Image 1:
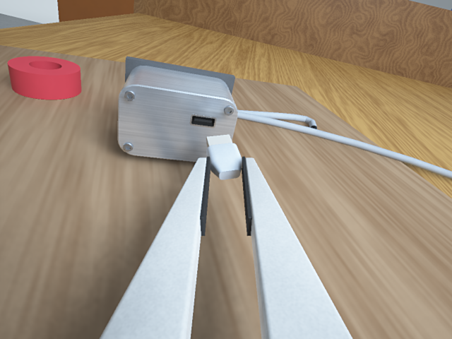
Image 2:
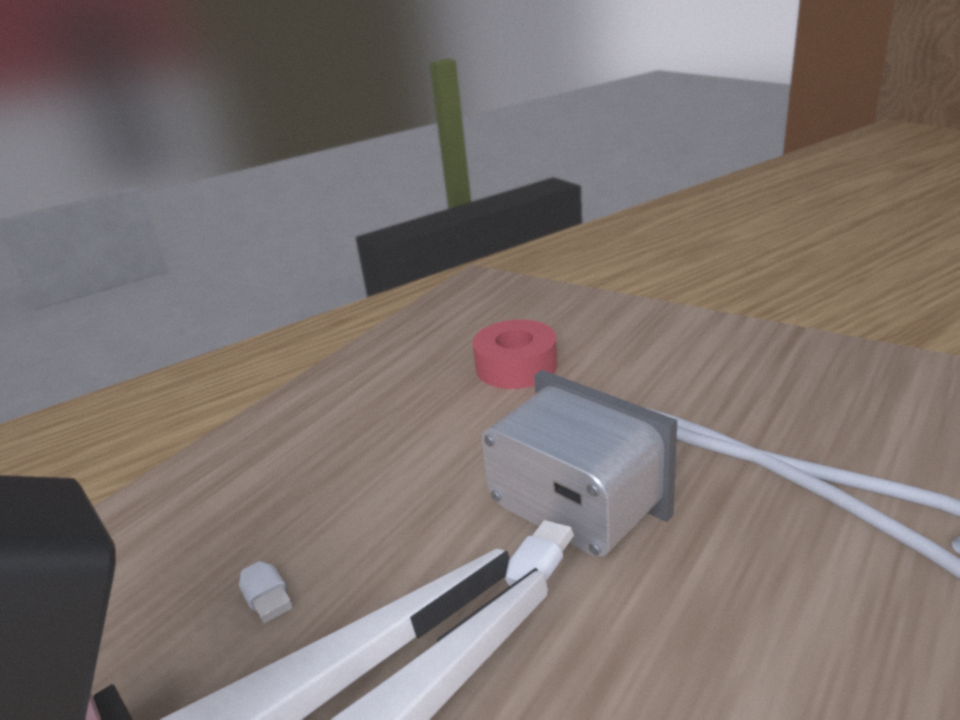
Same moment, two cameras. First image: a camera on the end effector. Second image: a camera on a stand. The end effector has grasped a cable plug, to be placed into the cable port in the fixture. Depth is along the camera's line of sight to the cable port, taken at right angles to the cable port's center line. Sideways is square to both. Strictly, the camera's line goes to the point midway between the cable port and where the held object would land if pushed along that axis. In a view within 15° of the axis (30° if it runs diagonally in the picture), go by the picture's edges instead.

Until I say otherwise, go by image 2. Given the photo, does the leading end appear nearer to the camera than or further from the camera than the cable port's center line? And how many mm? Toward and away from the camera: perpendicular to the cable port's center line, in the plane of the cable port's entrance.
nearer, 2 mm
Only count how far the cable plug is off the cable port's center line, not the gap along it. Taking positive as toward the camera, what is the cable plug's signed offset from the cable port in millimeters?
+2 mm
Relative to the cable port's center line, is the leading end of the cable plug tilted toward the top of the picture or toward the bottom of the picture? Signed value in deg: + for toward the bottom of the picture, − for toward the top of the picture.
-10
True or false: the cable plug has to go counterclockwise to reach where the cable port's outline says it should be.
False.
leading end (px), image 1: (217, 138)
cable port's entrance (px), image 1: (203, 121)
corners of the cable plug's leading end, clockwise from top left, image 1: (206, 136), (229, 134), (229, 141), (206, 143)
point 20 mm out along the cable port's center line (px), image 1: (206, 139)
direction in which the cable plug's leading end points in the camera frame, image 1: [-0.21, -0.65, 0.73]
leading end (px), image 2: (559, 527)
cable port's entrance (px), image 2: (567, 493)
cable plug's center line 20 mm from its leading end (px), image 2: (527, 570)
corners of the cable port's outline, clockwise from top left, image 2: (554, 481), (580, 494), (581, 504), (554, 491)
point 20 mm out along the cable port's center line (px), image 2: (531, 525)
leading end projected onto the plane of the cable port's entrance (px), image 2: (582, 505)
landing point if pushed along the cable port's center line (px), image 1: (215, 127)
